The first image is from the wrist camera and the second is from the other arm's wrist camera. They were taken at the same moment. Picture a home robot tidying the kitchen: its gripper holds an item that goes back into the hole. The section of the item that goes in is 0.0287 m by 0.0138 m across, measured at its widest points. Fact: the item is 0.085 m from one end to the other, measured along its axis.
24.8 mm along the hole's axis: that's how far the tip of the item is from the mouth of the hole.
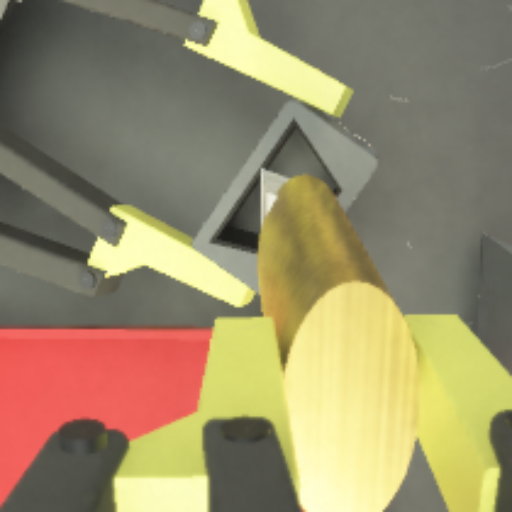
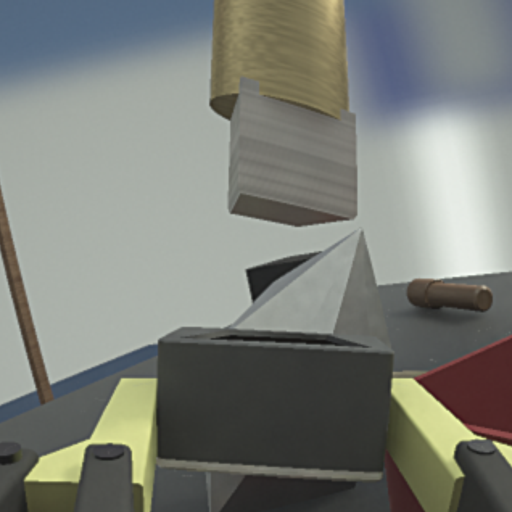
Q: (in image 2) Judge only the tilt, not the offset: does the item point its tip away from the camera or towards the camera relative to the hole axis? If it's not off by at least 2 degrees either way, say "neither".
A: towards
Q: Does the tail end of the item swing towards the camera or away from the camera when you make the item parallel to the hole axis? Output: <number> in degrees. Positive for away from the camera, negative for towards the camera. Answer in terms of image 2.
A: -11.0
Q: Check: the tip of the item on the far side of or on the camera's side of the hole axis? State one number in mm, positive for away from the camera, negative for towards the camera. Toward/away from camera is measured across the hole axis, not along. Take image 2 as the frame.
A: 6
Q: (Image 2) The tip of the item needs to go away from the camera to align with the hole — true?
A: no
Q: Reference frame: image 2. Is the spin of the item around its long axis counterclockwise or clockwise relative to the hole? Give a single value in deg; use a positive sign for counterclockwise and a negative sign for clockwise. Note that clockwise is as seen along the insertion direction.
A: 34.2
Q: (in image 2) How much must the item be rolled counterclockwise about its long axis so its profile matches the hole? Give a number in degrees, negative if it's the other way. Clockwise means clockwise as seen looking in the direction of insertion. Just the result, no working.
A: -34.2
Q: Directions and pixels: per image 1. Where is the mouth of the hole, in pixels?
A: (283, 203)
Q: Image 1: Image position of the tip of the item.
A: (294, 234)
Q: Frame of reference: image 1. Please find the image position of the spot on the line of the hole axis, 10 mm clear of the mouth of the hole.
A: (279, 209)
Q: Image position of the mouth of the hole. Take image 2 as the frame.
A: (277, 337)
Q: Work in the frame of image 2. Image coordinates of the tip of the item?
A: (282, 213)
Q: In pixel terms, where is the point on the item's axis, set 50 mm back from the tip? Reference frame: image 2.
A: (282, 11)
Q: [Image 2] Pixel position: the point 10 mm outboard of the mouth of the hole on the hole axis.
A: (279, 286)
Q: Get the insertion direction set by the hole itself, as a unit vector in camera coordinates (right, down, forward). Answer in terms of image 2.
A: [-0.03, 0.98, 0.19]
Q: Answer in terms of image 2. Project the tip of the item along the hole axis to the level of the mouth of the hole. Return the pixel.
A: (277, 334)
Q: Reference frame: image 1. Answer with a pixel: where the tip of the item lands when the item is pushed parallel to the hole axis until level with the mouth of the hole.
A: (303, 217)
